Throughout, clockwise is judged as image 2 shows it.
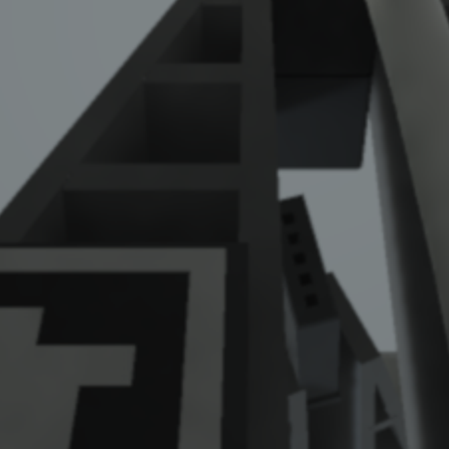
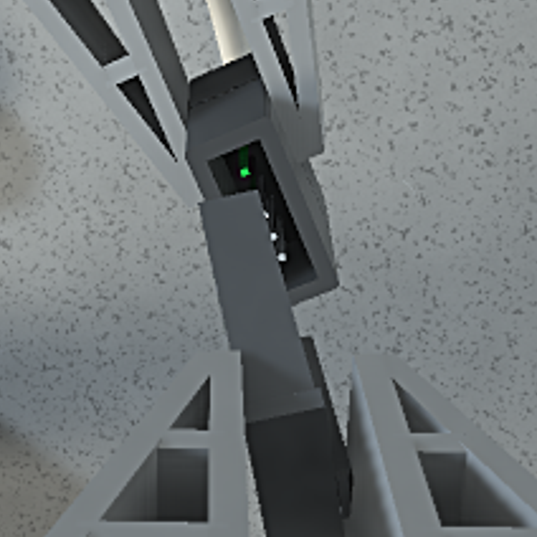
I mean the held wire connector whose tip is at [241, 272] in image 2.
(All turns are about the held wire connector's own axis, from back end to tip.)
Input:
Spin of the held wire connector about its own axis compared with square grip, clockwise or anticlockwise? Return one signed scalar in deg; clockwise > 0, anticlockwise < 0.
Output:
-11

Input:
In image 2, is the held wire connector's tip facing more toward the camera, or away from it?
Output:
away

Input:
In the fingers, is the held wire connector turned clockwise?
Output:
no
